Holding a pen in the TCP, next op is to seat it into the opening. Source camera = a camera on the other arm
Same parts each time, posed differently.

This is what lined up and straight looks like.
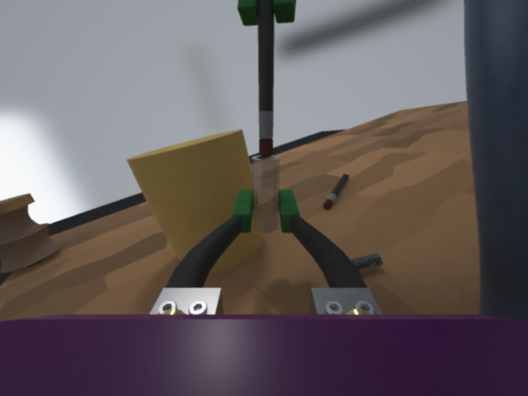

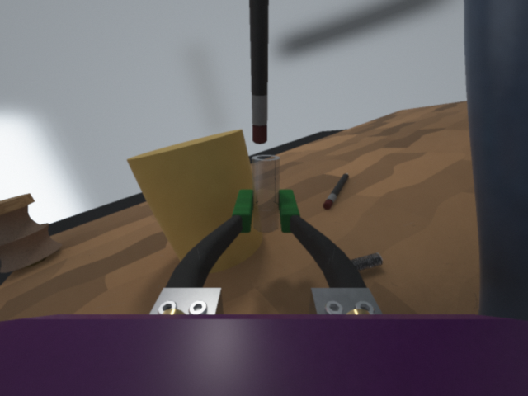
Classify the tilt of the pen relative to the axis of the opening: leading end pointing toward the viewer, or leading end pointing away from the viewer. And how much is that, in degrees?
away, 12.2°

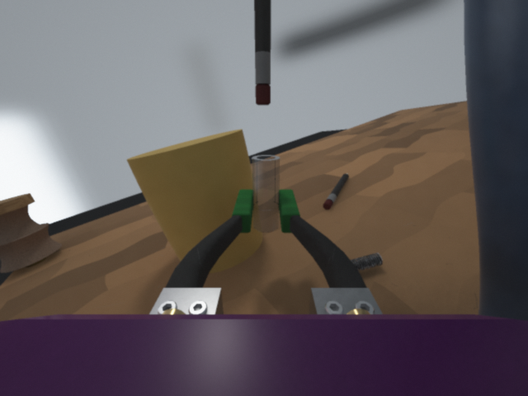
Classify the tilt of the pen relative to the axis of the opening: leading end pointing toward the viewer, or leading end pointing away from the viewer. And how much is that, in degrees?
toward, 0.2°

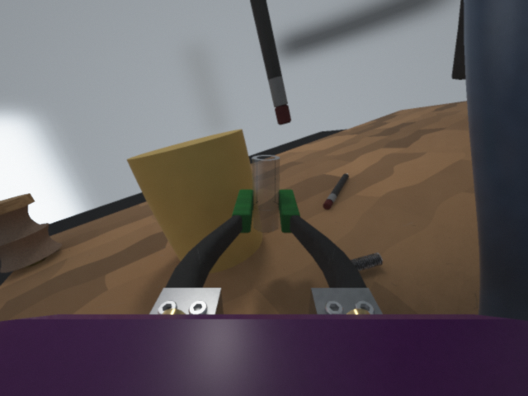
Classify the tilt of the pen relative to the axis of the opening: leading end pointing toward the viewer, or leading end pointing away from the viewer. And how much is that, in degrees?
toward, 2.0°

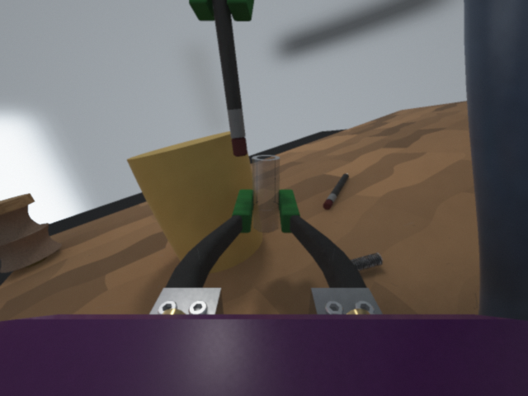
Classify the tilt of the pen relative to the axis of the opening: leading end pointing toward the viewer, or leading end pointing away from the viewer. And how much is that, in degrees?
toward, 1.9°

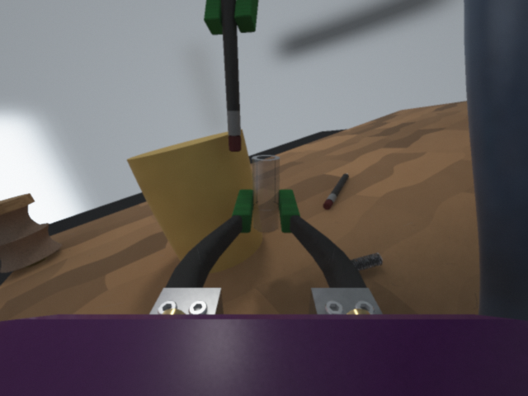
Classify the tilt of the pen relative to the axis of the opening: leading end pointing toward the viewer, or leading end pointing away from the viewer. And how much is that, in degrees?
0.0°

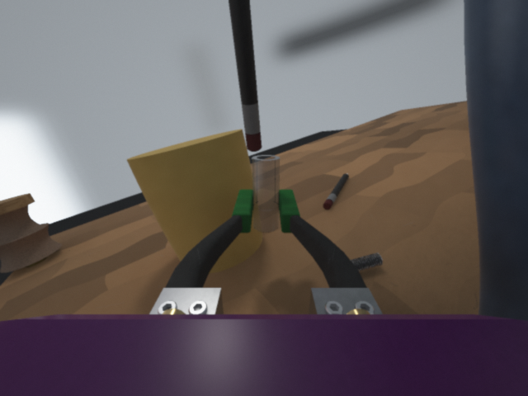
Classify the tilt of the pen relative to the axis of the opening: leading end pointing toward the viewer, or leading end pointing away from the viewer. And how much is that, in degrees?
away, 17.5°

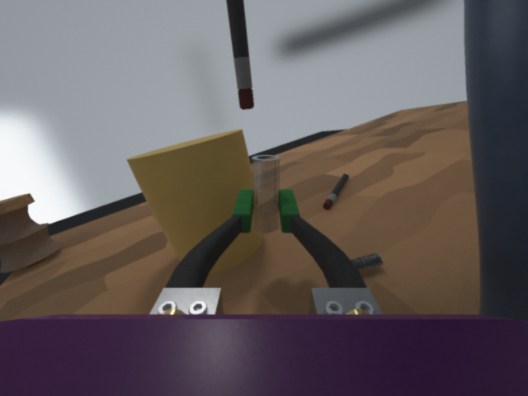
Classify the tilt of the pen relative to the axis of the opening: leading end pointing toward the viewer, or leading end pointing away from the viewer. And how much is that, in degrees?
away, 6.8°
